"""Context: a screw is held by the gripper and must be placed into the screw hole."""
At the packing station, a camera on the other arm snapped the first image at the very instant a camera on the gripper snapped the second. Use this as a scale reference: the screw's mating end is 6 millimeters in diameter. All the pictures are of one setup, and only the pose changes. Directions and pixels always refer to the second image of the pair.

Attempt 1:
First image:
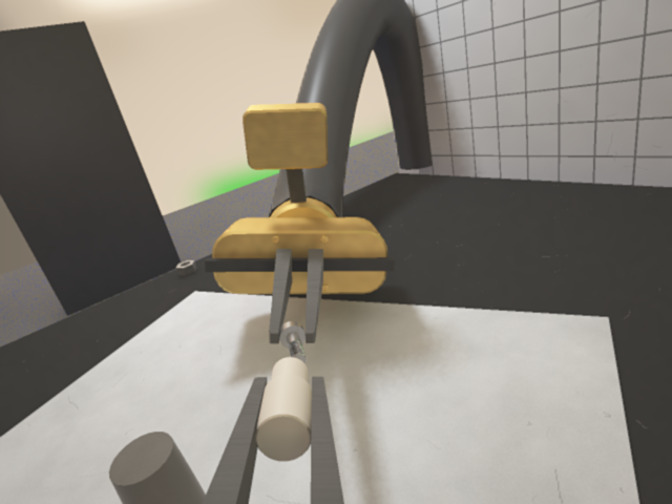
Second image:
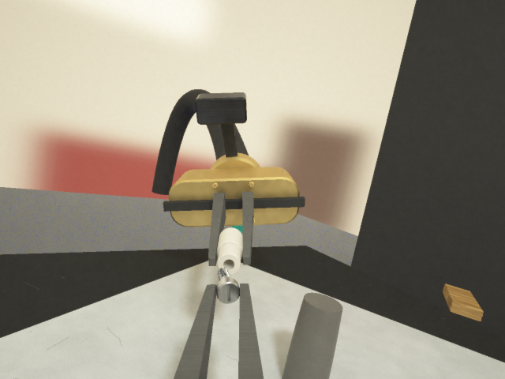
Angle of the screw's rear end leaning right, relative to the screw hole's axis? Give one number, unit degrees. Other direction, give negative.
10.1
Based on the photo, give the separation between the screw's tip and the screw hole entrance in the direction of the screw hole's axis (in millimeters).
8.8 mm

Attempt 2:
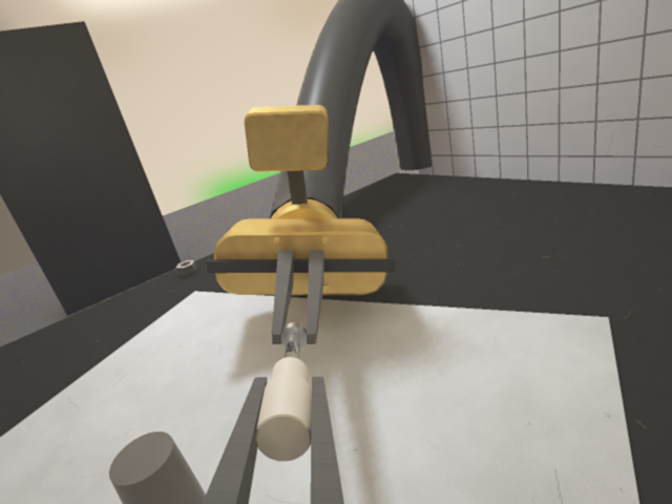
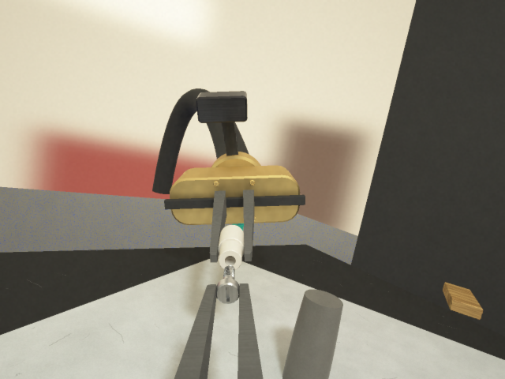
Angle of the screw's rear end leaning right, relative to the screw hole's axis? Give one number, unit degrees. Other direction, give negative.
0.0
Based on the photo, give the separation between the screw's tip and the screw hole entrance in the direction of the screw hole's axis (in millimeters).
10.3 mm

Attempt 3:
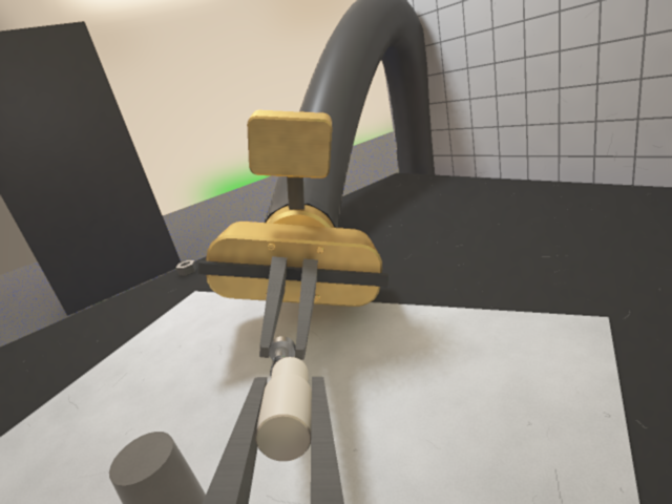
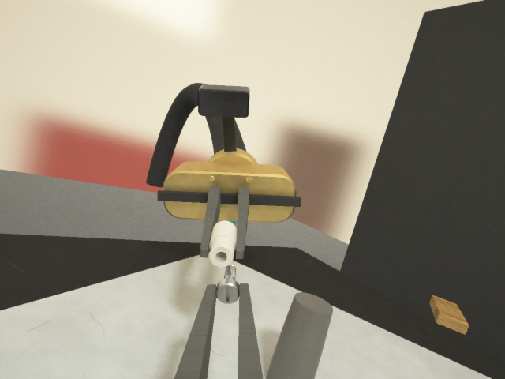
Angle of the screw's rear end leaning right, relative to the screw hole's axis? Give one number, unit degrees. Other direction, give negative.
-2.0
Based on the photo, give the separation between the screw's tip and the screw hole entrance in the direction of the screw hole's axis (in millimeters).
5.7 mm

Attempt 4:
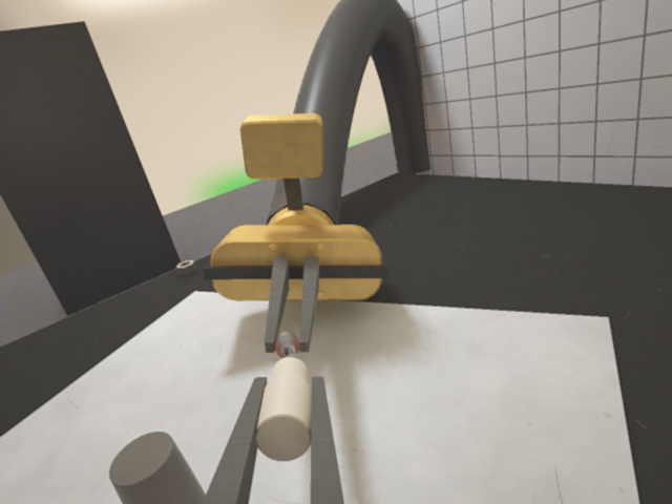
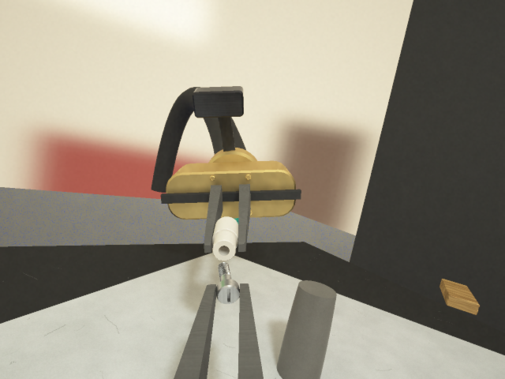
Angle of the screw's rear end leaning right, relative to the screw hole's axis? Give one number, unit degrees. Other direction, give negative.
10.4
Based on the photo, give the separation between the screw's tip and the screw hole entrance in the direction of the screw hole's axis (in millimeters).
13.2 mm

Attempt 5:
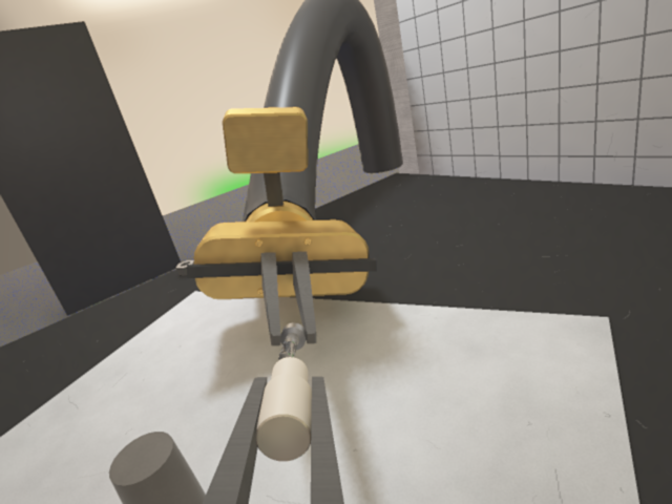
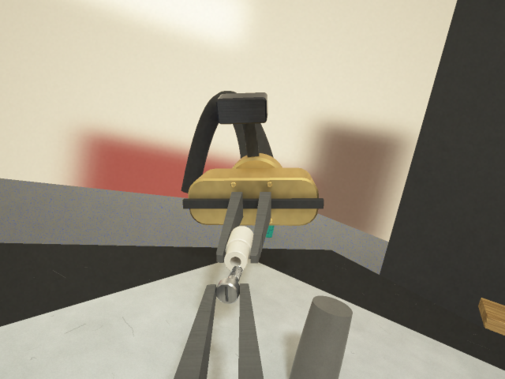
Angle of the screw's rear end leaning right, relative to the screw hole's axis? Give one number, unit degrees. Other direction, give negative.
-6.1
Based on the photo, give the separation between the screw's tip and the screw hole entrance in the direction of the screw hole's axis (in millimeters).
9.7 mm

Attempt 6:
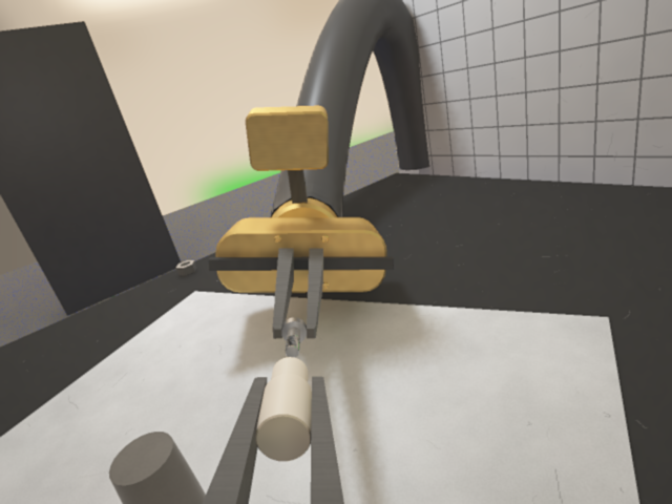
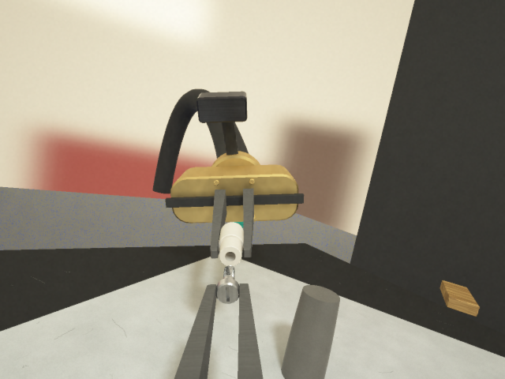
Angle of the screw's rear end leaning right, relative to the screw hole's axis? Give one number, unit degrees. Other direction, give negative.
0.0
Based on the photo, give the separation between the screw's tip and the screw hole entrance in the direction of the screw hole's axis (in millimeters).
15.6 mm
